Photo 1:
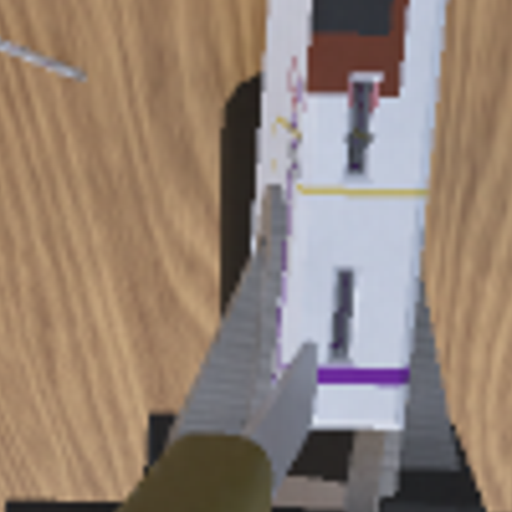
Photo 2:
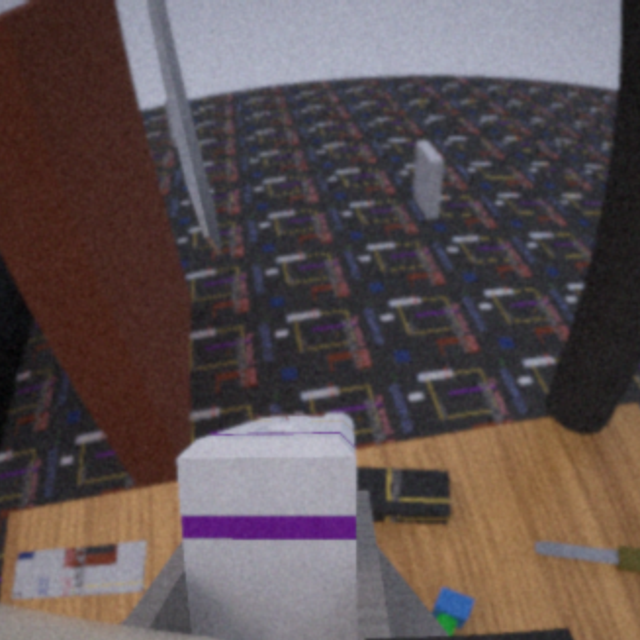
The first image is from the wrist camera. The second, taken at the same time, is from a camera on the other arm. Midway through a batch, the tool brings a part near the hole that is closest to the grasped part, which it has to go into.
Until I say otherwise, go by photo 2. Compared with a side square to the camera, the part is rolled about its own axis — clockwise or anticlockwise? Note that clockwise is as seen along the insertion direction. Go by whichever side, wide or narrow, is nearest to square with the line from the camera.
clockwise
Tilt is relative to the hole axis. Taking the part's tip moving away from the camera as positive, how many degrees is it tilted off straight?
-3°
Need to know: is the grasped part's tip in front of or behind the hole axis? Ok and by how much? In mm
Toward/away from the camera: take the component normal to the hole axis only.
in front, 1.9 mm
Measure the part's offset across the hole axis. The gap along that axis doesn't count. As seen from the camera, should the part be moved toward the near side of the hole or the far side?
far
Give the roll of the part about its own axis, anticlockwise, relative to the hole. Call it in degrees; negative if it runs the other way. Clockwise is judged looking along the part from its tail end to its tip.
2
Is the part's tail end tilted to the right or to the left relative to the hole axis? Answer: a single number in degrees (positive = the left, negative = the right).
15
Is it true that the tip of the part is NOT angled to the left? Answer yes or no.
yes
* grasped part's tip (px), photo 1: (314, 373)
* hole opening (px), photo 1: (344, 314)
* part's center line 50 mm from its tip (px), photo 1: (256, 468)
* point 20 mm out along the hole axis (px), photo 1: (366, 343)
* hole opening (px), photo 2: (274, 428)
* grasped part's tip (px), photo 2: (214, 246)
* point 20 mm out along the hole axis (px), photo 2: (273, 282)
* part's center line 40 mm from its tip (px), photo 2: (163, 31)
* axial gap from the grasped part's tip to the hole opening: 24.9 mm
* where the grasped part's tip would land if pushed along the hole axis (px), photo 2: (215, 431)
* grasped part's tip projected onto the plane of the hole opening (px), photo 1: (291, 335)
